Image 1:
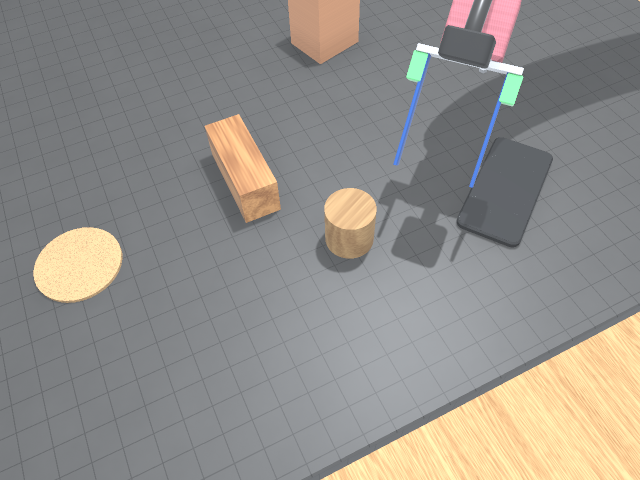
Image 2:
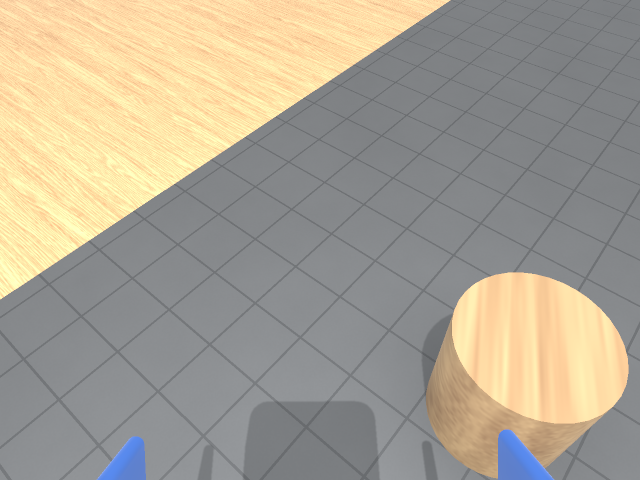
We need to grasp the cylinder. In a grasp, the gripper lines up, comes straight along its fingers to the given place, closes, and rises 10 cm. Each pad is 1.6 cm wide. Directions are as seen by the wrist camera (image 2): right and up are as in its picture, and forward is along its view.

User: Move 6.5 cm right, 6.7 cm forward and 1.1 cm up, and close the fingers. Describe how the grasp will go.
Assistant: It's held firmly, and lifts cleanly.

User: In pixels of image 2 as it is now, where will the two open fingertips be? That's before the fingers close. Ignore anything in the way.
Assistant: [412, 346] and [622, 342]

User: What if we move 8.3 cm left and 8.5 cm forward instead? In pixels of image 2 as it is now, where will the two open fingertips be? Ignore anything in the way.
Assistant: [1, 366] and [190, 362]

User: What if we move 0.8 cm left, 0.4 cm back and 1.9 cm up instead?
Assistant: [97, 386] and [462, 379]
